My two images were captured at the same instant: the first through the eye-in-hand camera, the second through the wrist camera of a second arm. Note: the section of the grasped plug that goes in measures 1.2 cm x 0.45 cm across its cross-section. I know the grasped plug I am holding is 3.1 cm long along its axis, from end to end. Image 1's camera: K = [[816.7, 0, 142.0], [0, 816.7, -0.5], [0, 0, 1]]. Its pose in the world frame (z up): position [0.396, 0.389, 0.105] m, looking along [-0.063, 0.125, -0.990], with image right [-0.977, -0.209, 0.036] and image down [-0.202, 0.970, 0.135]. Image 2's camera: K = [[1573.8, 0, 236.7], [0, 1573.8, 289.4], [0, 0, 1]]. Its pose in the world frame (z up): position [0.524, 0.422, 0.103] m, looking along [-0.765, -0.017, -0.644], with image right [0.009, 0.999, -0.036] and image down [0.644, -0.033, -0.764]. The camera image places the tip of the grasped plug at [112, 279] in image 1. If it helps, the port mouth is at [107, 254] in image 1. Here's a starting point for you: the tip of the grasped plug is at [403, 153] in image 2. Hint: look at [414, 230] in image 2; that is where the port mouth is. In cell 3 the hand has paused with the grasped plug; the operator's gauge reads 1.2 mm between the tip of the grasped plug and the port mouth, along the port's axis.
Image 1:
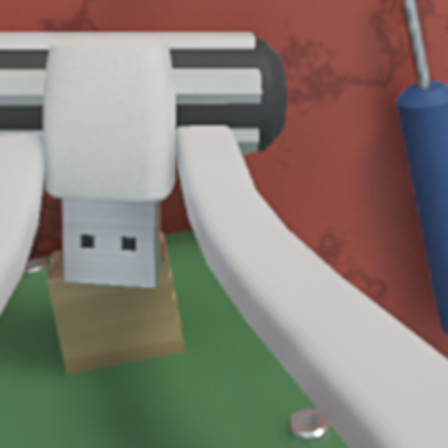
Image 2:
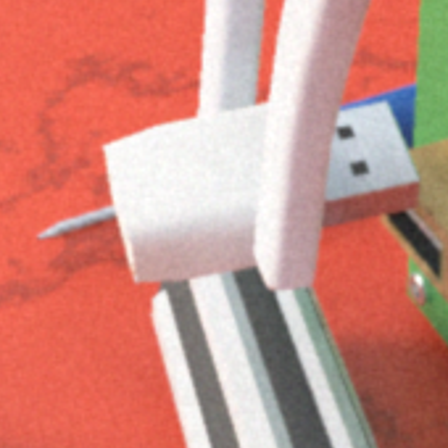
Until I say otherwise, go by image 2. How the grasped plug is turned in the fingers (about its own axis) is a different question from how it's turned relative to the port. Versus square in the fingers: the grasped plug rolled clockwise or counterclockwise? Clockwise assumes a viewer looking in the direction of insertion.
Clockwise

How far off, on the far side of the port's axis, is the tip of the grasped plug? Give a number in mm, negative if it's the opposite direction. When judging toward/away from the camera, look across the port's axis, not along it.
-5.8

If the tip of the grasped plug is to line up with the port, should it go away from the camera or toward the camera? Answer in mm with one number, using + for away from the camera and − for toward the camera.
5.8

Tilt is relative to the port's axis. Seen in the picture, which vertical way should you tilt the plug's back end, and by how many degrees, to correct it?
Down, 3.9°

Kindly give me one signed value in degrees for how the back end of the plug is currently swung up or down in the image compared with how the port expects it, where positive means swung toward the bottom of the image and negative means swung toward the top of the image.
-3.9°

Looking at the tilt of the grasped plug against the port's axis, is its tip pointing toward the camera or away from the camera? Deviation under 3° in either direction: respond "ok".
Toward

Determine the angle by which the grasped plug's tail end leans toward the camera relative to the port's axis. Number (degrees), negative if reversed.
-9.8

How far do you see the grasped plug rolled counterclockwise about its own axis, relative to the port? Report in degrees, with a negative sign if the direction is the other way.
-11.6

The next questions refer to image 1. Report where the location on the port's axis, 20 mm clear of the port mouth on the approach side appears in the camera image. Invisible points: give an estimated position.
[80, 119]

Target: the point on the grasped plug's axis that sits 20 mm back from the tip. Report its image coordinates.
[110, 126]

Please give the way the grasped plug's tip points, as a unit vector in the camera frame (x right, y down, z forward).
[0.01, 1.00, 0.08]

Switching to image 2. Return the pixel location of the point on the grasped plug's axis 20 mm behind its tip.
[221, 192]

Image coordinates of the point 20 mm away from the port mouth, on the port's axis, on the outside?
[248, 280]

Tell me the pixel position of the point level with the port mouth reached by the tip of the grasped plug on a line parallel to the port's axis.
[413, 150]

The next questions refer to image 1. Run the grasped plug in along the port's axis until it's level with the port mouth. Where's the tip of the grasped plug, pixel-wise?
[113, 287]

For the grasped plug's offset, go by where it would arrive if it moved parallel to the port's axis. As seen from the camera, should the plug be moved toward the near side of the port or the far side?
far

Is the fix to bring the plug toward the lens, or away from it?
Away from the lens, 10.2 mm.
